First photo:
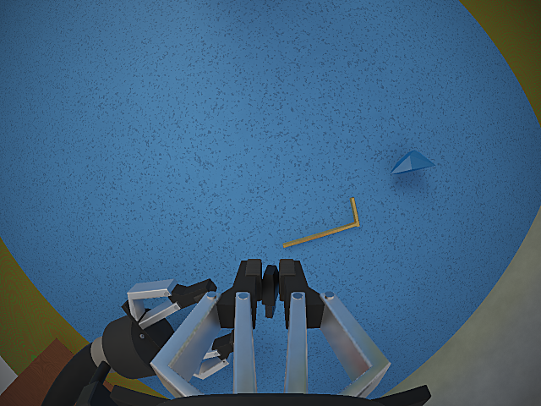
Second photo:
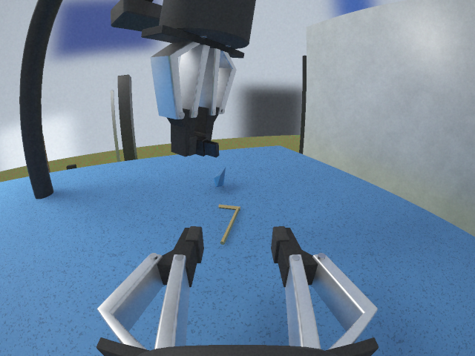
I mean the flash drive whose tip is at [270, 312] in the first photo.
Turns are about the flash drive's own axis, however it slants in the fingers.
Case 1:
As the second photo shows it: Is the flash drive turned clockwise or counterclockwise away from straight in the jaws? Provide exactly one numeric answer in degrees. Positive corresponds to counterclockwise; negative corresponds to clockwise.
+12.6
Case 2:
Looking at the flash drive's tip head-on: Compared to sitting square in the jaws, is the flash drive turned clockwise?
no
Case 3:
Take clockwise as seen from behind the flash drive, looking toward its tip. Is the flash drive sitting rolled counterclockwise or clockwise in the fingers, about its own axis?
clockwise
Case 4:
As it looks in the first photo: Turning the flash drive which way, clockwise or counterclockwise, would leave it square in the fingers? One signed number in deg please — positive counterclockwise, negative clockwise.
+12.6
